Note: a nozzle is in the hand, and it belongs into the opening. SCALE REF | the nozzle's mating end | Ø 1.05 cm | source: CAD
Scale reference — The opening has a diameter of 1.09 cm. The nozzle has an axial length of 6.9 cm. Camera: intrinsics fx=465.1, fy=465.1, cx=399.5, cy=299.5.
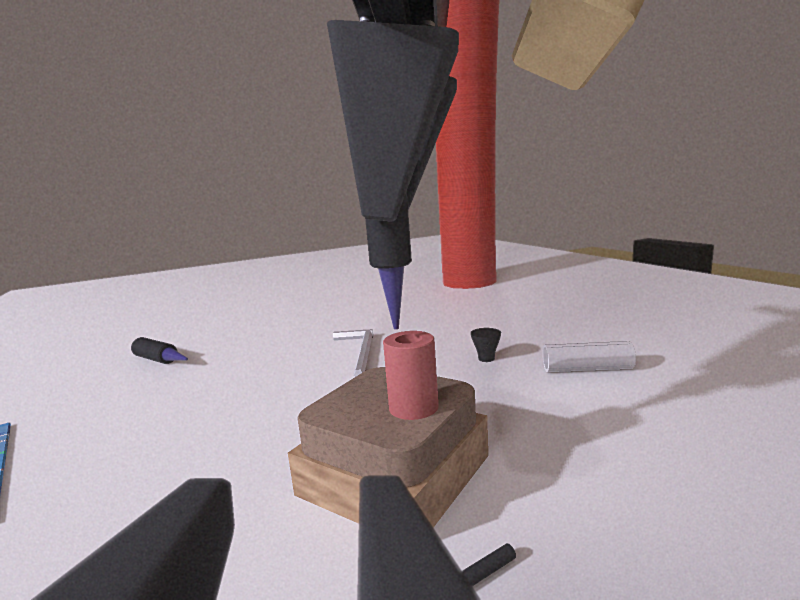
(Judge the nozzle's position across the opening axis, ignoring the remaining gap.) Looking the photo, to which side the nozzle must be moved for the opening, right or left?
Right
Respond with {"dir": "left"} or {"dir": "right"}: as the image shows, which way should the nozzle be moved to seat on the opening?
{"dir": "right"}
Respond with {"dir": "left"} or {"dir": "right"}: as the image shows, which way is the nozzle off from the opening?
{"dir": "left"}
